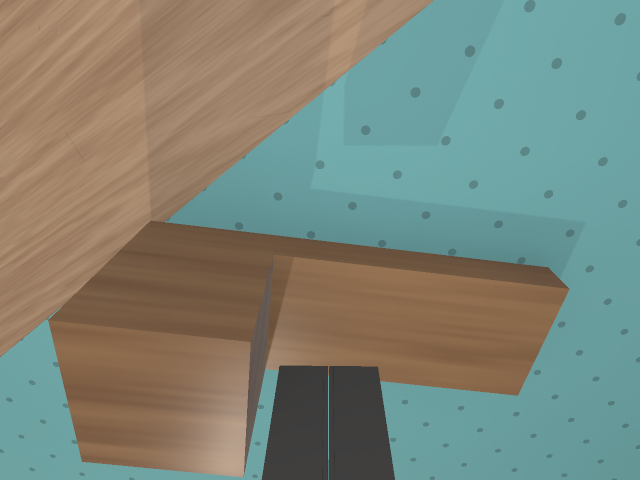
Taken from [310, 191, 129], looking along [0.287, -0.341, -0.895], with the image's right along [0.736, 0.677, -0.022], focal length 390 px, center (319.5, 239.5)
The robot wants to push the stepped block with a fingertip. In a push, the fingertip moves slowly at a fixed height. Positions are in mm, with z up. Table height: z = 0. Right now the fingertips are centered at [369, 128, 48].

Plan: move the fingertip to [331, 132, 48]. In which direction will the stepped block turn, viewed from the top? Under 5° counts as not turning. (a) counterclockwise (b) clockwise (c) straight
a

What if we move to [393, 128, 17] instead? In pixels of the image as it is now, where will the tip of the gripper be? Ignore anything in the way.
[375, 352]

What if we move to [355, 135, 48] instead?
[310, 345]

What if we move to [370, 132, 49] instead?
[343, 380]

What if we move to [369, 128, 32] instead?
[328, 346]
